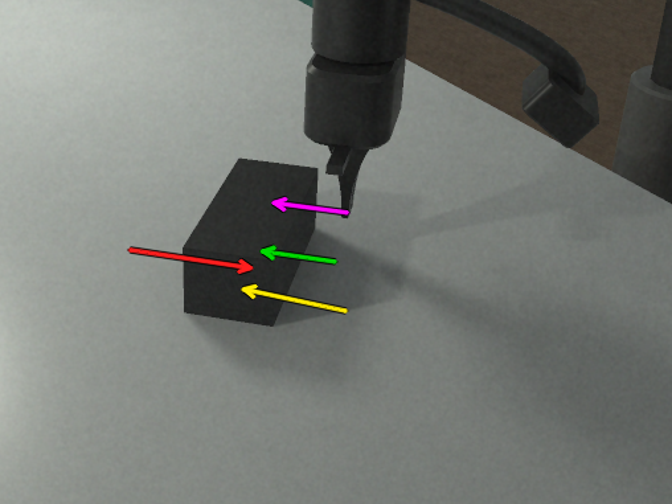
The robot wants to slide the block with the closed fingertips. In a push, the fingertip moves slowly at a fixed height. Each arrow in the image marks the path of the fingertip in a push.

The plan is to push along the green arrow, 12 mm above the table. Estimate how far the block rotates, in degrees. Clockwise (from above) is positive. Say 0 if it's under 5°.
0
